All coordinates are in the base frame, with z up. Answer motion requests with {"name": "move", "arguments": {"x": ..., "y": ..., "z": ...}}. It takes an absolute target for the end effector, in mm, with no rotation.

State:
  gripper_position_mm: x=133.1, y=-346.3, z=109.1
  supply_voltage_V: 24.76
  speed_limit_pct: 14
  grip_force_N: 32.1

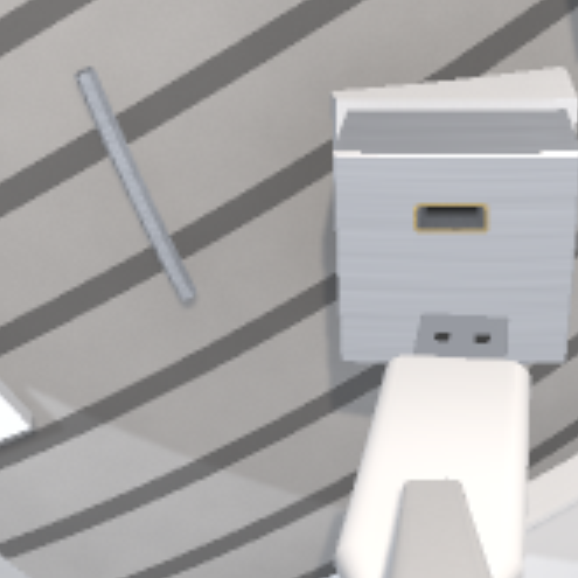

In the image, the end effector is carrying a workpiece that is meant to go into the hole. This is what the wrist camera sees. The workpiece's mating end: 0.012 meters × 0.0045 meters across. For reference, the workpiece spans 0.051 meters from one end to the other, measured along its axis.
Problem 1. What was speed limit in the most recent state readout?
14%
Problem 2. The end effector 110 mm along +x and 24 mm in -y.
{"name": "move", "arguments": {"x": 243.1, "y": -370.3, "z": 109.1}}
